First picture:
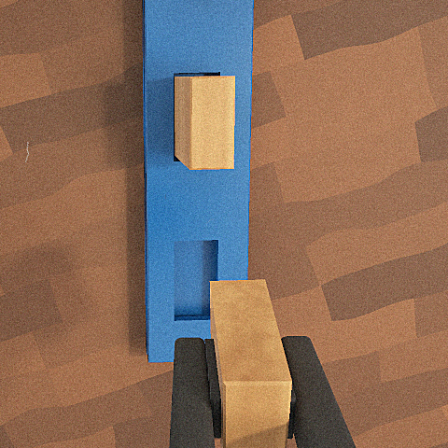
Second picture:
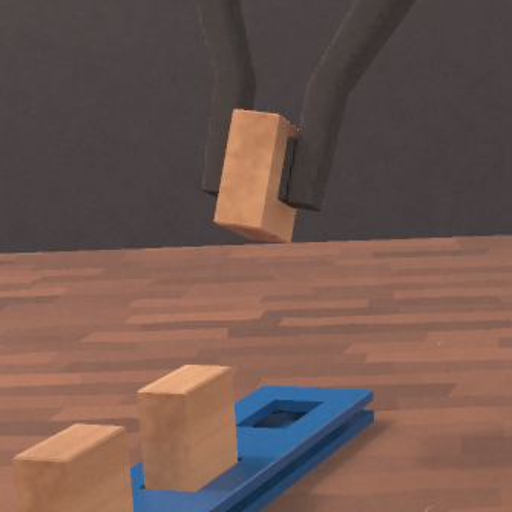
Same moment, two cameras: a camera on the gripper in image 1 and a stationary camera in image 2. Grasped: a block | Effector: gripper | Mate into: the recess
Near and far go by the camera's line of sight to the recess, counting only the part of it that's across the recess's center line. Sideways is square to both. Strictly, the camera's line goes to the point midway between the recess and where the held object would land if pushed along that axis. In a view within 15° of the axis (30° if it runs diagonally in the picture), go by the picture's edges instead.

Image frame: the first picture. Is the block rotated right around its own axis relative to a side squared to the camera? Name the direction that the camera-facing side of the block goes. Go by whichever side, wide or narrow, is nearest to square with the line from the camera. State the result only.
Yes

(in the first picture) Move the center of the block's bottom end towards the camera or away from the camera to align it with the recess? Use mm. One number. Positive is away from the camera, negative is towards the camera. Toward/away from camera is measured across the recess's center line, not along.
+7.6

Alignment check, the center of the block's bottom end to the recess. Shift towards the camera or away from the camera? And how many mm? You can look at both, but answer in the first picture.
Away, 7.6 mm

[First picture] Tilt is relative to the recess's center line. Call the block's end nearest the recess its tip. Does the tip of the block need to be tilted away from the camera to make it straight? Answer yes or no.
yes

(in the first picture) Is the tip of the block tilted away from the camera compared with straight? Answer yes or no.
no

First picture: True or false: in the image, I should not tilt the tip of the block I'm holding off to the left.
False

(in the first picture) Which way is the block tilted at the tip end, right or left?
Right

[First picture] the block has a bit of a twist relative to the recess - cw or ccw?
ccw
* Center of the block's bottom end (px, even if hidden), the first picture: (236, 320)
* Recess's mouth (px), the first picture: (195, 280)
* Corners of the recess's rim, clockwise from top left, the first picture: (173, 241), (218, 239), (217, 319), (174, 320)
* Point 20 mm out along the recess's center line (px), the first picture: (209, 308)
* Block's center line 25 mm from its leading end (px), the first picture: (254, 419)
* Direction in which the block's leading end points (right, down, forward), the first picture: [0.09, -0.47, 0.88]
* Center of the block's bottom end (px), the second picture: (252, 234)
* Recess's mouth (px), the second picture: (279, 413)
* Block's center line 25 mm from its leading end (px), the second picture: (270, 131)
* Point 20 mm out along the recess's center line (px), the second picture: (275, 335)
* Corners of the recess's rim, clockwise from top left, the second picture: (233, 426), (274, 399), (324, 401), (285, 429)
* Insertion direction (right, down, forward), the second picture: [0.05, 0.97, 0.22]
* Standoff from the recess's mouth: 46.5 mm
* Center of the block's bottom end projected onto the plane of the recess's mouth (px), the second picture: (264, 423)
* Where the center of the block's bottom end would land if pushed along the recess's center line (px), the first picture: (197, 253)
